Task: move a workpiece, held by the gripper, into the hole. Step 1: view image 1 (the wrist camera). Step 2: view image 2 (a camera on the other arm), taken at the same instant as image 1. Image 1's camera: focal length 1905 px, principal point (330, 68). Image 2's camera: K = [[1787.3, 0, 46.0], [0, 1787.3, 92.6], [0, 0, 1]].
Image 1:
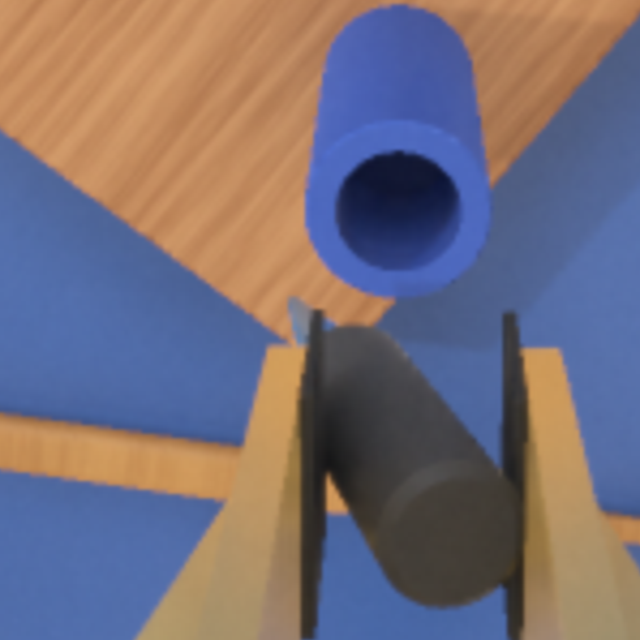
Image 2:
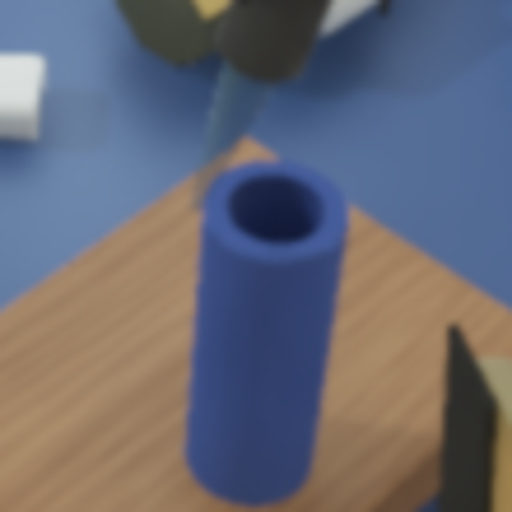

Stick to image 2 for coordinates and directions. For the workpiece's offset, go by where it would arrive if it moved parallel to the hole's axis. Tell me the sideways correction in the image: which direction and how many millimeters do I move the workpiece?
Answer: Right, 10.9 mm
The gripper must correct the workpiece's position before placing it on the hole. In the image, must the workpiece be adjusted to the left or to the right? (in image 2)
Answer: To the right
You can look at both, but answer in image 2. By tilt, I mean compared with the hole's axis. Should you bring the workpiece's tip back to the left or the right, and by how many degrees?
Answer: The right, 14.1°
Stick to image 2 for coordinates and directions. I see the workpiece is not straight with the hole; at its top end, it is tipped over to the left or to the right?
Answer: It is tipped to the right.
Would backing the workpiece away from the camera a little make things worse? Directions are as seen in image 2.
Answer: No
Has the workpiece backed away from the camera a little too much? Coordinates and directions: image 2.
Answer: No
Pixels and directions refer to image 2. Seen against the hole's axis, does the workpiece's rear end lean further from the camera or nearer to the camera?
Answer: Further
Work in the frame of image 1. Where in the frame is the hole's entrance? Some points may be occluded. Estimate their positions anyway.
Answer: (398, 211)
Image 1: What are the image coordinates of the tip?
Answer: (294, 302)
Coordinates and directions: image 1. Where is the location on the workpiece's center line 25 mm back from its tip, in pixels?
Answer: (346, 379)
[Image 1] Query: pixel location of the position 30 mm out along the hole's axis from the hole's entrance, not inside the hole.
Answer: (398, 319)
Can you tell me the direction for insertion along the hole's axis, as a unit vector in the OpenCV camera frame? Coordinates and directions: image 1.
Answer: [0.03, -0.26, 0.97]
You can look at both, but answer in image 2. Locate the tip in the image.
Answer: (195, 207)
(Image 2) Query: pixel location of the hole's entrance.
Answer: (276, 208)
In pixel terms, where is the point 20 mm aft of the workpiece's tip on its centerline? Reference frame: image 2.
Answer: (242, 92)
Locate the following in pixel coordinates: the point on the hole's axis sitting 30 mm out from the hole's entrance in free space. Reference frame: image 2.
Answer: (295, 41)
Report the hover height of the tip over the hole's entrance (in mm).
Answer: 6.6
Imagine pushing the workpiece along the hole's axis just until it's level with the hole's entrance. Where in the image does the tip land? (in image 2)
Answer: (192, 241)
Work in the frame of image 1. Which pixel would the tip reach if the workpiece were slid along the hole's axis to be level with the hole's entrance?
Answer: (297, 279)
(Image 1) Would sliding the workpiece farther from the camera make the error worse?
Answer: Yes
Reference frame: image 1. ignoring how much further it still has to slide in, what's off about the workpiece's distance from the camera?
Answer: it's too far
